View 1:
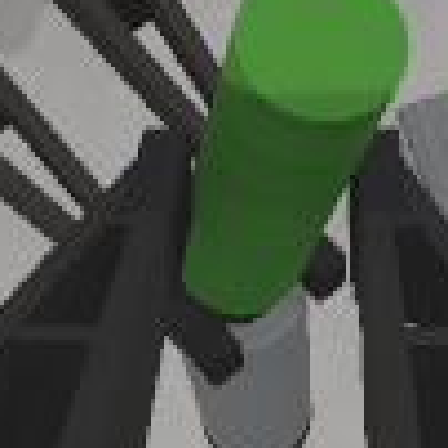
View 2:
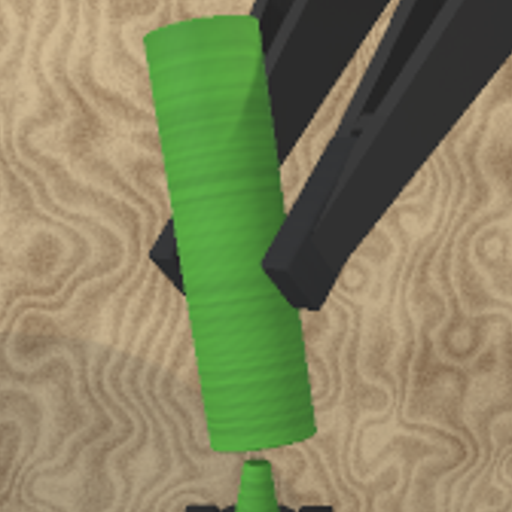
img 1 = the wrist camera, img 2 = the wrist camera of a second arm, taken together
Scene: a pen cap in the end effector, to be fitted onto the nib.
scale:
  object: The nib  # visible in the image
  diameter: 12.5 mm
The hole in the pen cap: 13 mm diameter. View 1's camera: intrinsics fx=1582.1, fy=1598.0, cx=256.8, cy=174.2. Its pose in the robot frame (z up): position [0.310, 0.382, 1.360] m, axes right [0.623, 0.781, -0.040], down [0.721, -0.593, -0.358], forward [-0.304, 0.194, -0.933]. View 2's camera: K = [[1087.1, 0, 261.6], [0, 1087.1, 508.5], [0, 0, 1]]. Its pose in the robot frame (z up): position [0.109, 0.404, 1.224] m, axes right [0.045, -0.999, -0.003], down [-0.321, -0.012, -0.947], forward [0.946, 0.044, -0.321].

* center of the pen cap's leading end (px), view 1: (238, 252)
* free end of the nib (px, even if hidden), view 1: (226, 231)
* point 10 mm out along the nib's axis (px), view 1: (221, 203)
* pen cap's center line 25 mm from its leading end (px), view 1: (270, 172)
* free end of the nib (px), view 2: (256, 462)
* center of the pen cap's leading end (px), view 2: (264, 441)
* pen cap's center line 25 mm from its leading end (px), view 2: (236, 263)
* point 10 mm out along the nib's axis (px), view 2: (256, 392)
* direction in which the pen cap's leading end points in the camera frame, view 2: [0.15, 0.96, 0.22]
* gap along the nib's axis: 2.1 mm
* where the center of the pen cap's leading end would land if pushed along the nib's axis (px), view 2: (264, 455)
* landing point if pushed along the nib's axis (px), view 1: (239, 258)
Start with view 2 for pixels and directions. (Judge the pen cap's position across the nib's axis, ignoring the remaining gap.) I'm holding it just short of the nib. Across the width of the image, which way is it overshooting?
To the right.
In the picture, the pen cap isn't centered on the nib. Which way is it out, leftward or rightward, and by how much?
Rightward, 1.0 mm
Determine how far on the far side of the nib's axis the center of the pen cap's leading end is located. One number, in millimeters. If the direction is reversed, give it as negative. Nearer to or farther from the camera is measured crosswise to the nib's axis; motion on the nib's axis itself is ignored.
3.5
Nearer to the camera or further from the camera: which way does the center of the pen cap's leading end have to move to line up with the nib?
nearer
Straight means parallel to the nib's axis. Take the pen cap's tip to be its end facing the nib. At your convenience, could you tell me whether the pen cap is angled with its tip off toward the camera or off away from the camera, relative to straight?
Toward
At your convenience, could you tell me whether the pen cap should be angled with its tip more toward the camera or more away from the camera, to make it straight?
Away
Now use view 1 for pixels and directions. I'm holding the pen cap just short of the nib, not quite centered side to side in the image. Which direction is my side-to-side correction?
Leftward.
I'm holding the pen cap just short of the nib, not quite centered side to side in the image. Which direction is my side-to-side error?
Rightward.
